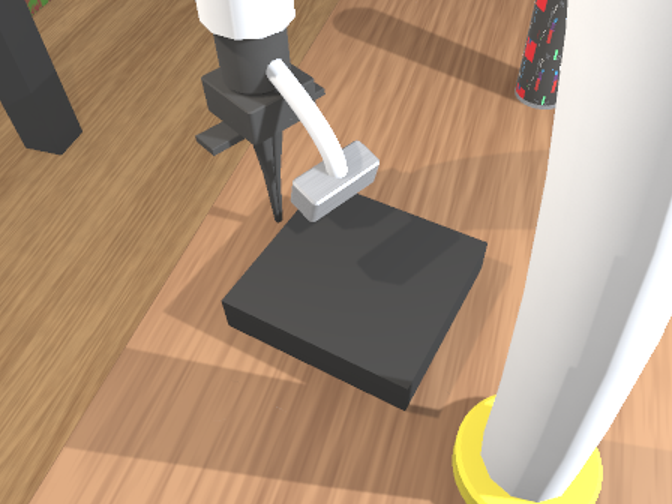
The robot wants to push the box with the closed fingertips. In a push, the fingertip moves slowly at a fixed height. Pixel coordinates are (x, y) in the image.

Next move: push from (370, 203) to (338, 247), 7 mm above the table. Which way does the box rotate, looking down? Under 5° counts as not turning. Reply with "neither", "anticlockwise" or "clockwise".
anticlockwise
